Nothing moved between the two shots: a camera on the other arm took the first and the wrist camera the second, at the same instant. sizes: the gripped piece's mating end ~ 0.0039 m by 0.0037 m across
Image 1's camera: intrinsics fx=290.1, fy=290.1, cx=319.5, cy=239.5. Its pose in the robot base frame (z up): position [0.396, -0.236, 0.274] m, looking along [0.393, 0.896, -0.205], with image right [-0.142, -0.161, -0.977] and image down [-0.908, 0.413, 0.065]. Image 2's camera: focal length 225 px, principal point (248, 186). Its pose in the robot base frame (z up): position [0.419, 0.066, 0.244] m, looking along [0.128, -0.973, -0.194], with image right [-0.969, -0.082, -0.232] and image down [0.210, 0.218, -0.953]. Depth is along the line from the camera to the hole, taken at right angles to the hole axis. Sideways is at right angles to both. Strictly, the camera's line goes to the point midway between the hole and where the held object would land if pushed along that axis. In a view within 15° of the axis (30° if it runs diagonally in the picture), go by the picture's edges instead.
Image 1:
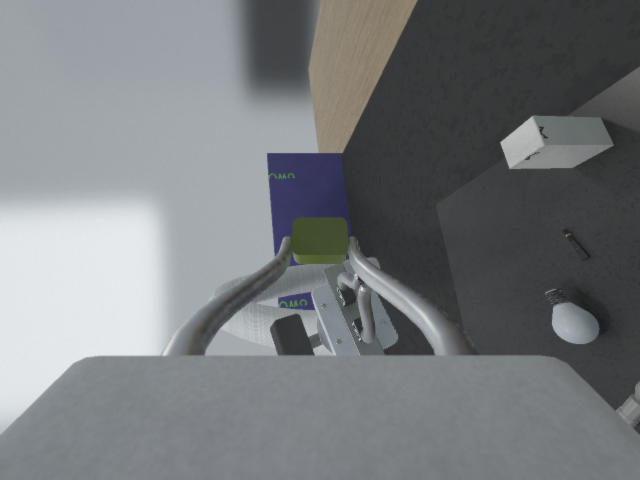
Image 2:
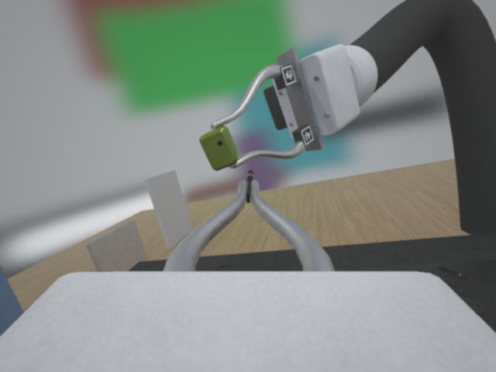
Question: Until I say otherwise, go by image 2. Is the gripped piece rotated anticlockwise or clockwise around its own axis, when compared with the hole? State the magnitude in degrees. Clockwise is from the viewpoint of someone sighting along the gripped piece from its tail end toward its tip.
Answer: Unclear from this view: probably between 30 deg clockwise and 4 deg anticlockwise. A closer look or another angle would help.
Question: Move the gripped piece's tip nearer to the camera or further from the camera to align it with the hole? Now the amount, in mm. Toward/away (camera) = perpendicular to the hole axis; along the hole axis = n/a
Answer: nearer, 10.5 mm
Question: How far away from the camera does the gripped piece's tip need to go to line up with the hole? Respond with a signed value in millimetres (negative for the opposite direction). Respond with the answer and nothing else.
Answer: -10.5
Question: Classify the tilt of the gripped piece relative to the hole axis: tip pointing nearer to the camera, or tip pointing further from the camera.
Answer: nearer
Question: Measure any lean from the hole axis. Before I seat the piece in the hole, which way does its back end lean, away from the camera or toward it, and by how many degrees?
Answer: Away from the camera, by 13 degrees.
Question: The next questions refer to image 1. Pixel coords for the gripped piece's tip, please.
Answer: (360, 277)
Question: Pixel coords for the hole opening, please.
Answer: (312, 253)
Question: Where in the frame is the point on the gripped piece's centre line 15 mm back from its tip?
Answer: (362, 281)
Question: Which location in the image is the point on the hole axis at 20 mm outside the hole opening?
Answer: (312, 265)
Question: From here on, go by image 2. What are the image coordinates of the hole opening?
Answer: (220, 143)
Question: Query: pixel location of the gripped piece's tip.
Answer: (250, 171)
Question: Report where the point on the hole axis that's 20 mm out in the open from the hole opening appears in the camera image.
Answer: (214, 149)
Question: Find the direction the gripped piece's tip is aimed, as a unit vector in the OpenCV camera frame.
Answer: [0.06, -0.58, 0.81]
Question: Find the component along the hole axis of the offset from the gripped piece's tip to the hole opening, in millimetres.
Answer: 2.9 mm
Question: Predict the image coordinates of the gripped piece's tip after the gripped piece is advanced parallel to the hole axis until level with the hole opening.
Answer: (250, 170)
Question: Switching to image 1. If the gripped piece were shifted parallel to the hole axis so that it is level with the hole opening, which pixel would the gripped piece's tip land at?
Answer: (361, 276)
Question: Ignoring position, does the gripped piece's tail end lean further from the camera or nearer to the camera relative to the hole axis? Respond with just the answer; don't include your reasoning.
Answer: further
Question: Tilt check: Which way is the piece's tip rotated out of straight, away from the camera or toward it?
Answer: The tip is rotated 8° toward the camera.
